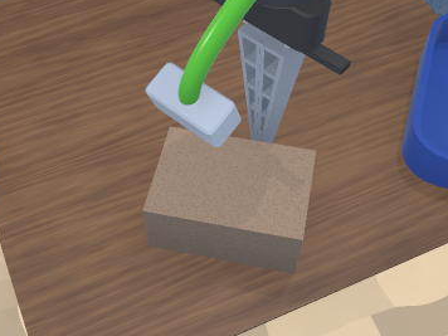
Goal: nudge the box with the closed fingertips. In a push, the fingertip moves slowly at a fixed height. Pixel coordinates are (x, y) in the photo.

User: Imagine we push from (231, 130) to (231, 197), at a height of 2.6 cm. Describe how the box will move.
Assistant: It slides along with almost no turn.
